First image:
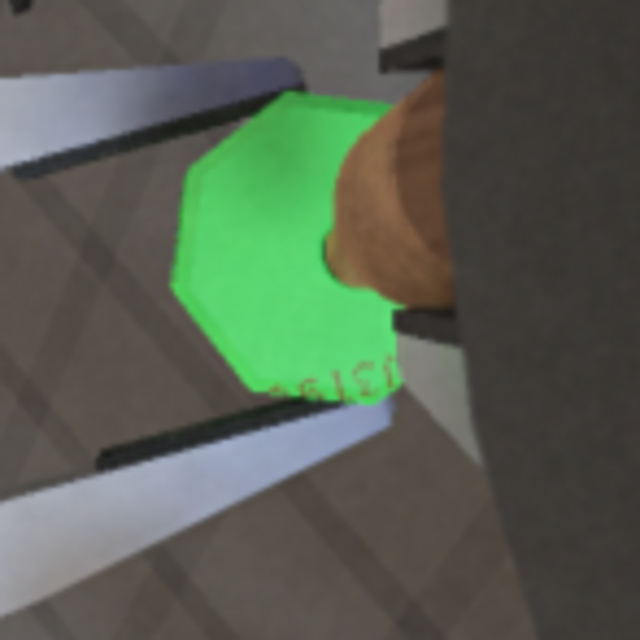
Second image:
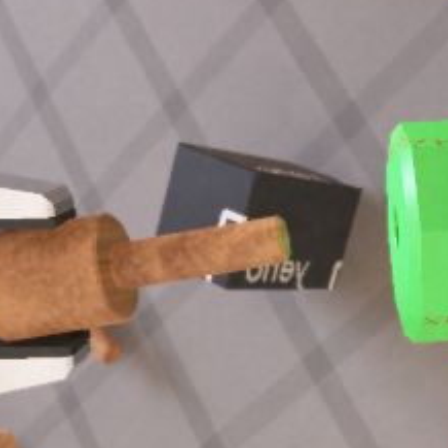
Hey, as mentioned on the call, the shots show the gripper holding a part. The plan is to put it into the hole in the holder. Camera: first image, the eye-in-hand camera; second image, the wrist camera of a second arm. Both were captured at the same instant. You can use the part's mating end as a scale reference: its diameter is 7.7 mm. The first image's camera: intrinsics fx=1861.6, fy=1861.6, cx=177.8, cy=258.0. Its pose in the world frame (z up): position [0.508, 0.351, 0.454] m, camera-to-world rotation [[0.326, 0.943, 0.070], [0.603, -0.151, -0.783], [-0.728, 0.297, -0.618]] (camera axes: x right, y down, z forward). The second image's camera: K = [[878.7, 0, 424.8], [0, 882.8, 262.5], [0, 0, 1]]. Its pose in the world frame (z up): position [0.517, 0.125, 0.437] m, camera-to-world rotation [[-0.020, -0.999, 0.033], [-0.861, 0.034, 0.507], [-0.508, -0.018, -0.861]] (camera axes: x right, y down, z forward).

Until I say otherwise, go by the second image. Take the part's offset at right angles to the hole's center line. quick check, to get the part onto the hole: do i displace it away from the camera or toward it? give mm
away from the camera, 1.6 mm
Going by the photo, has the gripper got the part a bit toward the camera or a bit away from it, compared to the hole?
A bit toward the camera, 1.6 mm.
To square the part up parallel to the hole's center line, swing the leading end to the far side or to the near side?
Far side
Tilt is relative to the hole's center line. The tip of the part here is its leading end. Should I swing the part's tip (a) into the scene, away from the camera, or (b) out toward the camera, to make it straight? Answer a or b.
a
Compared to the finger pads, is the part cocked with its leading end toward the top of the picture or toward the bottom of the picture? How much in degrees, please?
8° up
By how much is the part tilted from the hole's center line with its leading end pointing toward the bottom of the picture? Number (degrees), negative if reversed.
-6
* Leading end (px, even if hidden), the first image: [361, 251]
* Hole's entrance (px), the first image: [358, 250]
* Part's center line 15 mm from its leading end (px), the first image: [398, 230]
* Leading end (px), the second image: [285, 238]
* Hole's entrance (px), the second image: [395, 228]
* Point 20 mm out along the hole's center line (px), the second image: [274, 236]
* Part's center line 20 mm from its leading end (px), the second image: [165, 259]
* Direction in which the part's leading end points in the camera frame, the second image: [0.99, -0.17, -0.02]
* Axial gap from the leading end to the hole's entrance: 1.82 cm
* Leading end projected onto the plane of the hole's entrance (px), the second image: [396, 231]
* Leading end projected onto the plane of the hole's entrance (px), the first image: [342, 250]
